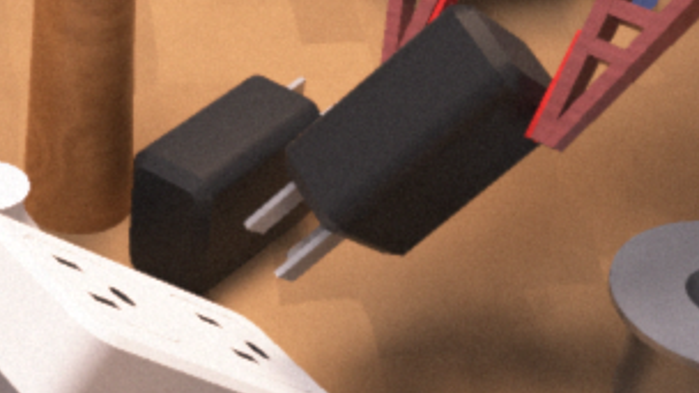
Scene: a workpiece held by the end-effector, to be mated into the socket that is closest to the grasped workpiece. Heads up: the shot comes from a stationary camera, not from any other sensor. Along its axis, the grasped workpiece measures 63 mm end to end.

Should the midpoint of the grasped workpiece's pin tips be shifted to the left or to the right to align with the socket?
Right
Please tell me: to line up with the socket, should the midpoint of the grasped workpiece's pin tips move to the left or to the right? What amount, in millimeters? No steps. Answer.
4.0 mm right
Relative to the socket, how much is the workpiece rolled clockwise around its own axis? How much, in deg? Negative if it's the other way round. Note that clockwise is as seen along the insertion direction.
-8.6
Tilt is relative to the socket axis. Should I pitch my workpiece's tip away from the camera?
No.
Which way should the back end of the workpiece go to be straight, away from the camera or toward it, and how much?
Away from the camera, 8.0 degrees.
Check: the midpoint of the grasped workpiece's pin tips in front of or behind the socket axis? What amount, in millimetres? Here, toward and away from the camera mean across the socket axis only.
Can't tell exactly from this view: somewhere between 5.0 mm in front and 6.0 mm behind. I'd look again from closer, or from another side.
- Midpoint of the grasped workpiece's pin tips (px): (279, 257)
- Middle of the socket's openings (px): (241, 343)
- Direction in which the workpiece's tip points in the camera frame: [-0.71, 0.60, 0.37]
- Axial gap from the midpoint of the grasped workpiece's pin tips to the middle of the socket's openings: 18.2 mm
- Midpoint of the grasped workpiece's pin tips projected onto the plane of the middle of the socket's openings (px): (227, 329)
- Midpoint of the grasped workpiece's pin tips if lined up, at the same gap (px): (293, 271)
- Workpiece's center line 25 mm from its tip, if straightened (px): (352, 157)
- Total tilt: 15.8°
